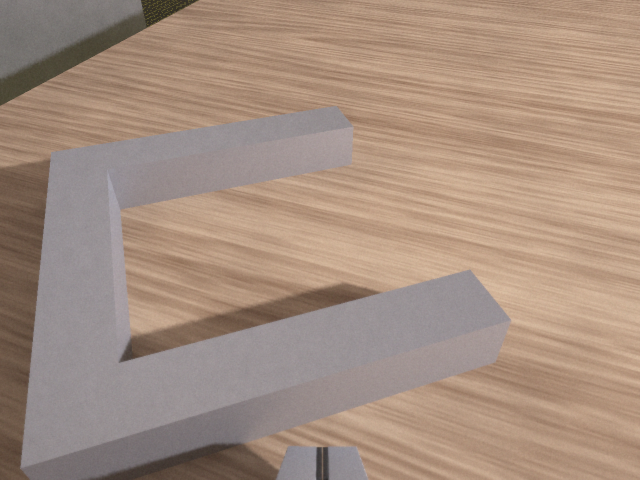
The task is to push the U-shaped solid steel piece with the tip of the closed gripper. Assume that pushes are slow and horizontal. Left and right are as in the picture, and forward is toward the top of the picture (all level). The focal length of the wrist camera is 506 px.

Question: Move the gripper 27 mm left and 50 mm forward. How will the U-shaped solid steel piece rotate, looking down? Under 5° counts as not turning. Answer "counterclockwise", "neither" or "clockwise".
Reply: neither

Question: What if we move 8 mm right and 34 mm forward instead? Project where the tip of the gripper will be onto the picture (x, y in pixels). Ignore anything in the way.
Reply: (348, 368)

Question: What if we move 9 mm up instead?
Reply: (322, 463)

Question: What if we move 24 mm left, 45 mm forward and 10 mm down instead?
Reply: (251, 357)

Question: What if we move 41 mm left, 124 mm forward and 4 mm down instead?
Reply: (230, 206)

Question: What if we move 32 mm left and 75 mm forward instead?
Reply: (237, 276)

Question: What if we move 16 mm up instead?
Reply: (322, 449)

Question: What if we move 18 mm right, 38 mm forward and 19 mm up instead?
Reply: (383, 320)
